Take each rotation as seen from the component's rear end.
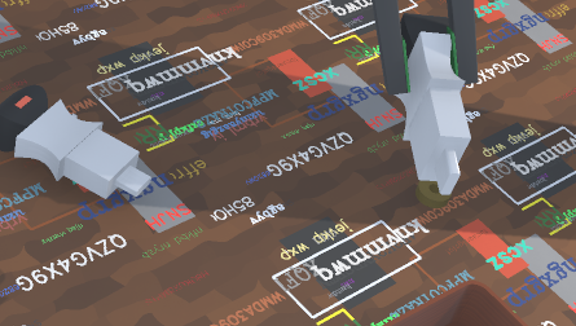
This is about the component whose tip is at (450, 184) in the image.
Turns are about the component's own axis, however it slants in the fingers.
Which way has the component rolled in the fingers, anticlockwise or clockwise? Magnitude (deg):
Anticlockwise, 18.6 degrees
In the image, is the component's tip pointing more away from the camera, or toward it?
Toward
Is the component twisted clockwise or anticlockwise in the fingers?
Anticlockwise
